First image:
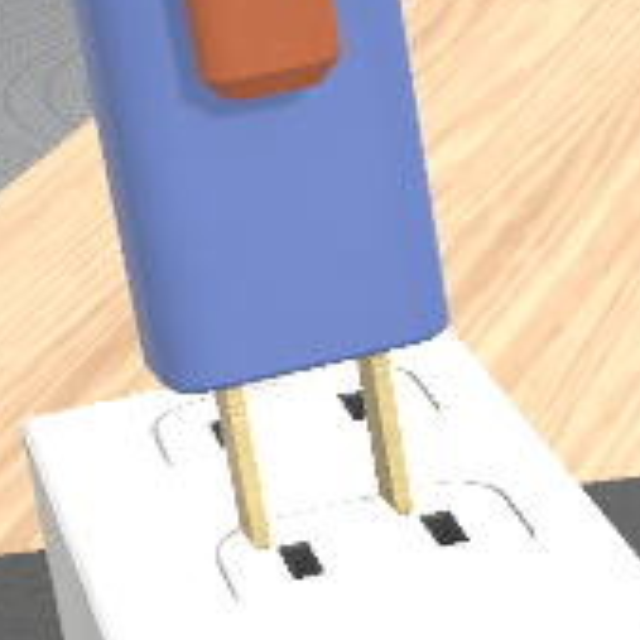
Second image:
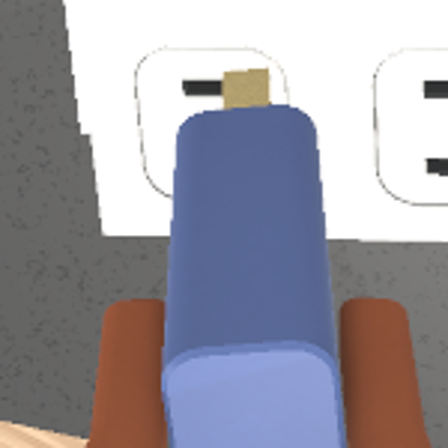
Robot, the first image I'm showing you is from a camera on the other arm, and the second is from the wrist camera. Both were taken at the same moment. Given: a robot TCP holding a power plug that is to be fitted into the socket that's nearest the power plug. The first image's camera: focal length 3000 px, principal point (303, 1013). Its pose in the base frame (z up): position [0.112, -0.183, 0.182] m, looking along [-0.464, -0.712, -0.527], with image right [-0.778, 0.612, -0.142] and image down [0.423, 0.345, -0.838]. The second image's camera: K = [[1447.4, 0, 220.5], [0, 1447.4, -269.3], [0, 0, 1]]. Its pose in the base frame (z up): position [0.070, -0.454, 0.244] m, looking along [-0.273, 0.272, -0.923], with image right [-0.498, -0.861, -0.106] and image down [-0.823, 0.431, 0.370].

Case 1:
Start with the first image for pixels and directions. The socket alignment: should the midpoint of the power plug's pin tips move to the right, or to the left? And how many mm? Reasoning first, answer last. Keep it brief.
Tip at (327, 524), socket at (372, 544)
Gap along the axis ≈ 0.4 mm
Pushed straight in, it lands at (327, 528)
Its miss has a component of 42.1 px to the left
Scale that way ≈ 11.62 px/mm
Offset = 42.1 / 11.62 = 3.6 mm
So: 3.6 mm right

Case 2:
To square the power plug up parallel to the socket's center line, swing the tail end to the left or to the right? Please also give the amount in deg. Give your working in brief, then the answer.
Tip at (327, 524)
30 mm back along its center line: (265, 177)
If it were straight, that would be at (276, 184)
The difference has a component of 9.9 px to the left
At about 12.21 px/mm, that's 9.9 / 12.21 = 0.8 mm
Its tail end leans asin(0.8 / 30) = 2° that way, so its tip points to the right
So: 2 degrees right

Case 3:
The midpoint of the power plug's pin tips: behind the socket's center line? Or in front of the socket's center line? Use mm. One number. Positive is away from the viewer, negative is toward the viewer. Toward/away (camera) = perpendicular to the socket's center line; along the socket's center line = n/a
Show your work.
The first image: tip at (327, 524), socket at (372, 544)
The second image: tip at (250, 112), socket at (213, 126)
Let g be the gap along the axis, d the offset away from the first image's camera, and s the offset to the right in the first image
s ≈ -3.6 mm
In the first image it looks 2.3 mm out along the axis: 0.92 g + 0.39 d = 2.3
In the second image it looks 4.6 mm across the axis (right is positive): 1.0 d + 0.05 s = 4.6
Solving: g = 0.5 mm, d = 4.8 mm
So: 4.8

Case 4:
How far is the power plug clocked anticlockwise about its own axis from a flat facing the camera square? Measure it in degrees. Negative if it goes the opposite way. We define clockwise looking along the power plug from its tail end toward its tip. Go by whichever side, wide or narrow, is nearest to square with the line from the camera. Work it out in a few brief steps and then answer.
Across its tip, its midline runs from (248, 543) to (405, 505)
Square to the camera, that would run from (246, 538) to (407, 509)
So it's rolled about 11° anticlockwise
So: 11

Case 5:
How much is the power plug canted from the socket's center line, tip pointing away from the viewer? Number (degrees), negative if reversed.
-6

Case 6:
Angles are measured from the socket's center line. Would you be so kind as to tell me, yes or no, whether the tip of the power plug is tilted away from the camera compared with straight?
No
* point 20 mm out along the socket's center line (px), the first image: (340, 319)
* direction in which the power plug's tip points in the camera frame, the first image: [0.17, 0.88, 0.44]
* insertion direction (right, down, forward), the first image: [0.14, 0.84, 0.53]
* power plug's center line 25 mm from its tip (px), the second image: (253, 237)
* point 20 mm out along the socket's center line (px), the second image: (195, 226)
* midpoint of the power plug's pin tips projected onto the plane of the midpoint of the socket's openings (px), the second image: (250, 110)

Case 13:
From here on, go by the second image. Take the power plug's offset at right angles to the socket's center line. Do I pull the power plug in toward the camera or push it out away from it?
Push it out away from the camera, 3.8 mm.
